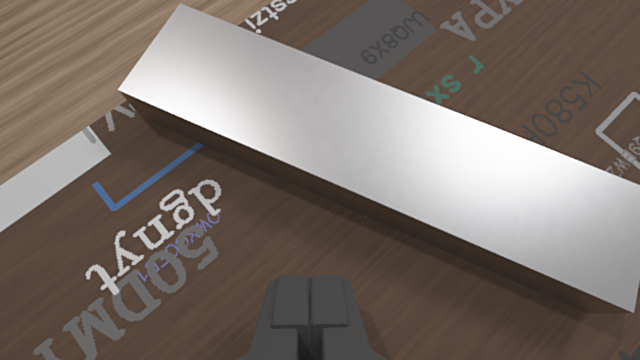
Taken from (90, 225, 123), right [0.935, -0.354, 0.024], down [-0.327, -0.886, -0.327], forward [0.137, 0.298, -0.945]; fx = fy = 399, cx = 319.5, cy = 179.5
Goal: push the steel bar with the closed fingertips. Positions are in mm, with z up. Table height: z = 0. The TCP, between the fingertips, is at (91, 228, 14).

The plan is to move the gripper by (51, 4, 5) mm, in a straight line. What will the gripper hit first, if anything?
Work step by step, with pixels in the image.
Path of the gripper's tip: (309, 306) to (483, 222)
Height above the table: 14 mm to 19 mm
After 37 mm, a finger hits the steel bar at (473, 243).
Answer: The steel bar
